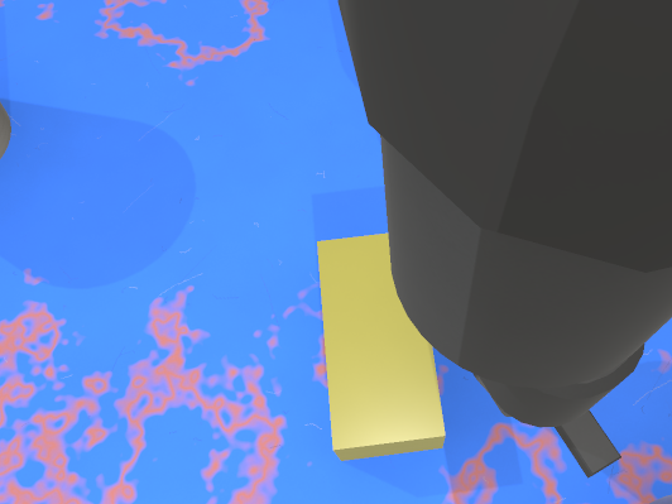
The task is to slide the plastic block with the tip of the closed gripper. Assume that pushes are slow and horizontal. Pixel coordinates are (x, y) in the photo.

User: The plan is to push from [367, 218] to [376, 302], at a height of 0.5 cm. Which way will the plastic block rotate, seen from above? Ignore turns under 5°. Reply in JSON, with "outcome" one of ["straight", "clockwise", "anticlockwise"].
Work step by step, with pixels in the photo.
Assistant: In the photo, it goes mostly down.
The center of mass is at [378, 343]. Projected to the push's height, it's at [379, 350].
The push's line passes through the center of mass.
Pushing down, through the center of mass, slides it with almost no turn.
Answer: {"outcome": "straight"}
